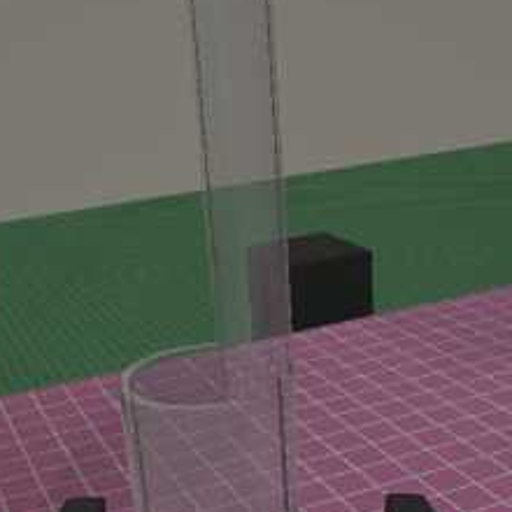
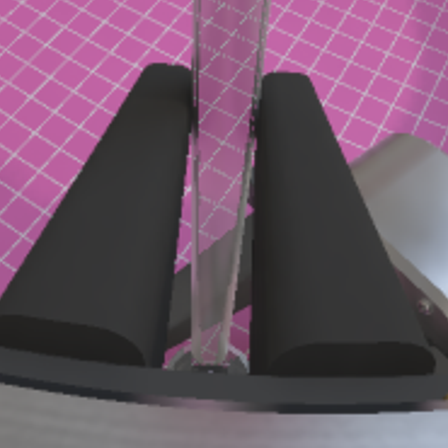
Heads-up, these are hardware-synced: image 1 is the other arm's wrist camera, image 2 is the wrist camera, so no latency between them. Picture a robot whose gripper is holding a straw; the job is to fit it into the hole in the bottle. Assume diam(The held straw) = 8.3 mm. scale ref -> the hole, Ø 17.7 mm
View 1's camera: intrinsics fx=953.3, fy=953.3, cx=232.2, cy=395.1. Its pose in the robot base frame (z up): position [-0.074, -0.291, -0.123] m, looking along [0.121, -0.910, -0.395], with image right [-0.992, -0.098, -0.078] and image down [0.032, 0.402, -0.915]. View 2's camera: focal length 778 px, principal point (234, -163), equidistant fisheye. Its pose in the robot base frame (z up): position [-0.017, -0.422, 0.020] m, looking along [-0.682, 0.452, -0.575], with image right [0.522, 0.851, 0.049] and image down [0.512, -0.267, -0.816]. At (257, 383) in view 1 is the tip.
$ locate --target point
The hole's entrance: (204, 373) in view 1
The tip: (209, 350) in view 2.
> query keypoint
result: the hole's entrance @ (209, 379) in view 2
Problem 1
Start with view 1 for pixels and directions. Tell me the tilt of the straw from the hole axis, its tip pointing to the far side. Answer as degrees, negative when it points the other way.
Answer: 0
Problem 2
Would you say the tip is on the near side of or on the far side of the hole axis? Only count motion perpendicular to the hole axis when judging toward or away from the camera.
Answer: near side
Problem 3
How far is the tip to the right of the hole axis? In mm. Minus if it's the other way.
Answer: 5.9
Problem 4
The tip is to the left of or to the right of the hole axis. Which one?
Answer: right
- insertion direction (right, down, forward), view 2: [-0.05, 0.82, 0.58]
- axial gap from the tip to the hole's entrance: 0.2 mm
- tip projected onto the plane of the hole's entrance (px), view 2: (209, 350)
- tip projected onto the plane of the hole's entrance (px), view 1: (257, 384)
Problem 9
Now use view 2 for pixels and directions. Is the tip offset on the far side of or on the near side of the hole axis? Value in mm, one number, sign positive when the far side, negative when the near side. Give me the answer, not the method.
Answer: 7.5
